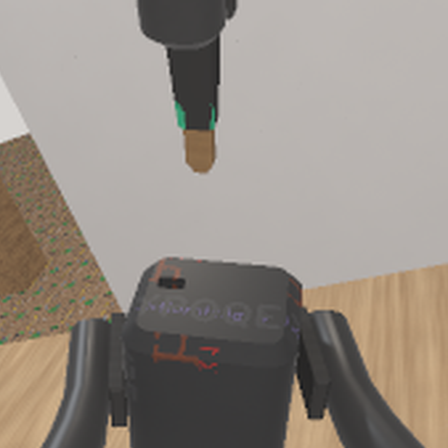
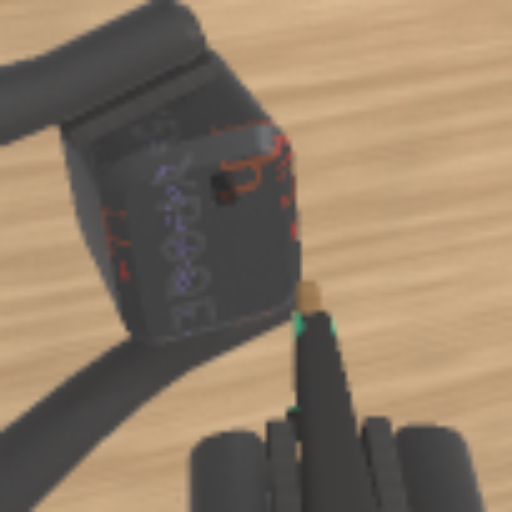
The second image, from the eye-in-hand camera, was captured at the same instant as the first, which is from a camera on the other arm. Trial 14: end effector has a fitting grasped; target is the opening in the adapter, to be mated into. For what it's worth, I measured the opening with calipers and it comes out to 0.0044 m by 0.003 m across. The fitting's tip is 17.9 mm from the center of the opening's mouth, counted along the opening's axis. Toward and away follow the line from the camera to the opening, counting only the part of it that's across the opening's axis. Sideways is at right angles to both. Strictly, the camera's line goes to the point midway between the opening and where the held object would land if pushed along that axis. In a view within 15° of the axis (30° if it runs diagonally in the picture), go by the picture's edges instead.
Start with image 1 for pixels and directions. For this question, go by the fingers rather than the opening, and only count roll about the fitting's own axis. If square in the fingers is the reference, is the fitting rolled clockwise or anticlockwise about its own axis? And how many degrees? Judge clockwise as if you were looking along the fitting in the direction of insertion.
Can't tell exactly from this view: probably between 7° clockwise and 28° anticlockwise. I'd look again from closer, or from another side.
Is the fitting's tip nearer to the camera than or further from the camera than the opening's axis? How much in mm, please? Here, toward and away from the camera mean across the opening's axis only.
2.5 mm further
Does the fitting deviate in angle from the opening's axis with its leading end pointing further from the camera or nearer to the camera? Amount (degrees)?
15° further
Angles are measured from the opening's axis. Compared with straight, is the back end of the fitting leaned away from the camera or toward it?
Toward the camera
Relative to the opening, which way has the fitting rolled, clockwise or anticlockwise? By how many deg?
Hard to tell from this view: somewhere between 19° clockwise and 16° anticlockwise. A closer look or another angle would help.
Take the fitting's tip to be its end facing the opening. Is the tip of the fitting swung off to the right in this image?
Yes.
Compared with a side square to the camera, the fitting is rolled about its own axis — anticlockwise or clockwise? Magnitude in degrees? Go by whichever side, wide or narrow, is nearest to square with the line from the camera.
Hard to tell from this view: somewhere between 42° clockwise and 1° clockwise. I'd look again from closer, or from another side.
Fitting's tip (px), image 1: x=201, y=170
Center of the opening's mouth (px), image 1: x=171, y=282
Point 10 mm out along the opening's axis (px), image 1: x=170, y=227
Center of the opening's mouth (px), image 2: x=224, y=188
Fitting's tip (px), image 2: x=306, y=288
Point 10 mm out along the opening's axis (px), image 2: x=251, y=228
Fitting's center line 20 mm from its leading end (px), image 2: x=321, y=398
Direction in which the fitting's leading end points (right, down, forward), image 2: [-0.03, -0.63, 0.77]
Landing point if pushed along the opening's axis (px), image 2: x=254, y=213
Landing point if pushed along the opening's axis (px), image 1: x=200, y=273
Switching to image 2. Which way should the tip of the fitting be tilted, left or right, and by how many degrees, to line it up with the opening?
Left, 14 degrees
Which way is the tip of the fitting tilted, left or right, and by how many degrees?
Right, 14 degrees
